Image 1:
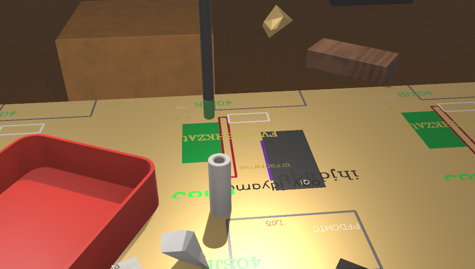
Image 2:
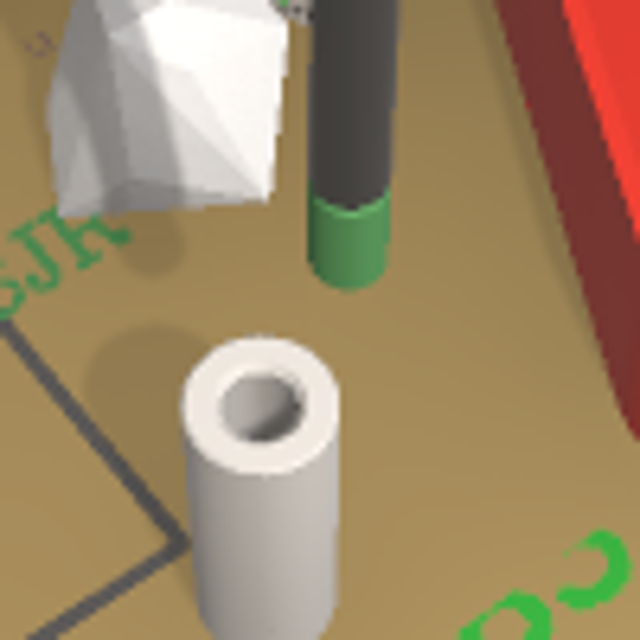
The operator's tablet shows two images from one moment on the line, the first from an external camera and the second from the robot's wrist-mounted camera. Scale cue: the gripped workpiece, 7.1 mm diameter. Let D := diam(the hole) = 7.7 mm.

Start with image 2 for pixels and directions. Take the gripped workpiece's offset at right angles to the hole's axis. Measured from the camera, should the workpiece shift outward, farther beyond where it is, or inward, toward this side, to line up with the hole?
Outward

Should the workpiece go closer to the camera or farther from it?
Farther

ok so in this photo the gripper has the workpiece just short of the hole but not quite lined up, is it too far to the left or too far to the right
too far to the right

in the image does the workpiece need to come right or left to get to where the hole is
left
